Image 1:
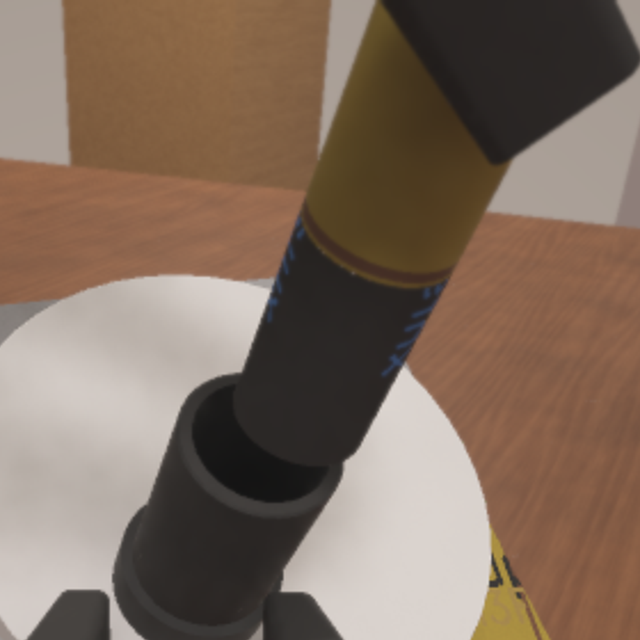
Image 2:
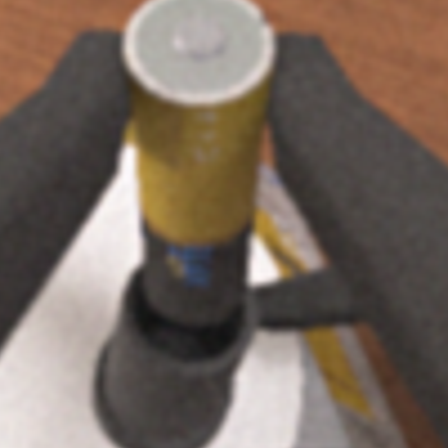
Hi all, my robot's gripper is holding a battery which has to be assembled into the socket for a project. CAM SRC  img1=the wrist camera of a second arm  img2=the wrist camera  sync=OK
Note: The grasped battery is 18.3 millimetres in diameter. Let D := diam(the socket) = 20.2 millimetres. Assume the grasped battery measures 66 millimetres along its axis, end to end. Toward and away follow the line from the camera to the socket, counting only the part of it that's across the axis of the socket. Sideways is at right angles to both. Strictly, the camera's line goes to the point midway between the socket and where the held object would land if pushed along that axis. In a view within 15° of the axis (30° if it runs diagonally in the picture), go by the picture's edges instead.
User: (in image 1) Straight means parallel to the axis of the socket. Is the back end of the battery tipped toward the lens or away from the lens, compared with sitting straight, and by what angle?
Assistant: Away from the lens, 8°

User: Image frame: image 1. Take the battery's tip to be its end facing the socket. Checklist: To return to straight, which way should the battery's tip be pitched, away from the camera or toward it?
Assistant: The tip should be pitched 8° away from the camera.

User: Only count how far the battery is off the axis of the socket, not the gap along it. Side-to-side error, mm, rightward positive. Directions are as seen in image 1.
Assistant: 2.8 mm

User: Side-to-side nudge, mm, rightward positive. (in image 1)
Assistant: -2.8 mm
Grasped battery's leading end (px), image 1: (297, 417)
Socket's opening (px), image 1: (262, 441)
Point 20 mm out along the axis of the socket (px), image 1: (311, 342)
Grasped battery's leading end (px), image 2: (196, 275)
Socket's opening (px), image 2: (190, 307)
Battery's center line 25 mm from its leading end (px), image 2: (197, 202)
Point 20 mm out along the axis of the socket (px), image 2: (208, 255)
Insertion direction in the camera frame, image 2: [-0.15, 0.59, 0.79]
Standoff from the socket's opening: 0.63 cm
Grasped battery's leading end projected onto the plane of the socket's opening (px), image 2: (191, 291)
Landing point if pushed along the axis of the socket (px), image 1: (283, 444)
